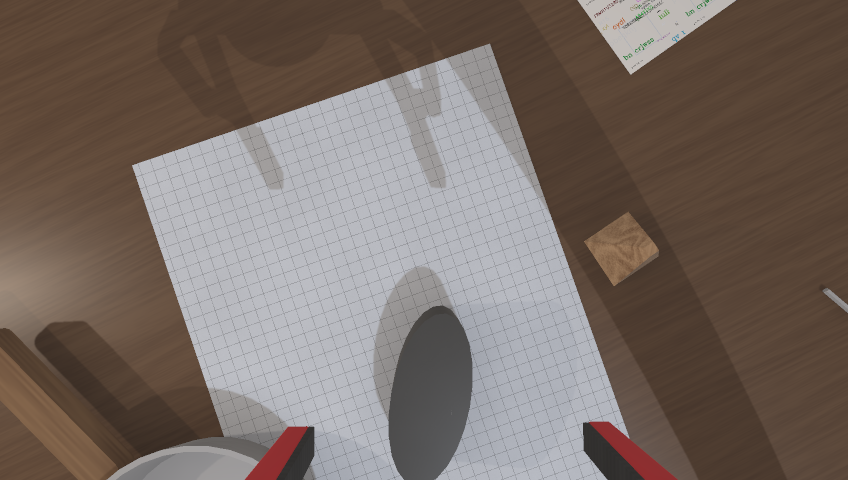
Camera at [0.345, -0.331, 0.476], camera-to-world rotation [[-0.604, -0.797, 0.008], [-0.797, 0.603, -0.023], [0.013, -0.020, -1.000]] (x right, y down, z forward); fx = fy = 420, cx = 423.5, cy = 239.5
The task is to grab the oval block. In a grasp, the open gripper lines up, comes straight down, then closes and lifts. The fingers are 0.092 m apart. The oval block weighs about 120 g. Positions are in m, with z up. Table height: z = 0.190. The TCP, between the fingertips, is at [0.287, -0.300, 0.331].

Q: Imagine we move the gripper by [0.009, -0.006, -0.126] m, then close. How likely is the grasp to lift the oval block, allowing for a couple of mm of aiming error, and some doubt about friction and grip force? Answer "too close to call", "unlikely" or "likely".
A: likely

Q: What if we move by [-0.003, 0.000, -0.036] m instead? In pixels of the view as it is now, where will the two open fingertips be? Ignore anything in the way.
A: [339, 407] and [554, 403]

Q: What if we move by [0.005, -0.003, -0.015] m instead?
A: [324, 406] and [566, 402]

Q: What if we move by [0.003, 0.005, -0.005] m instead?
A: [303, 436] and [562, 432]

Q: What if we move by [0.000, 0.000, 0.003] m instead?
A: [312, 445] and [586, 440]

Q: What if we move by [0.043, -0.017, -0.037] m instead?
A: [309, 297] and [521, 294]

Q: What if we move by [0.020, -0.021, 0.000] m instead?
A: [329, 357] and [595, 353]
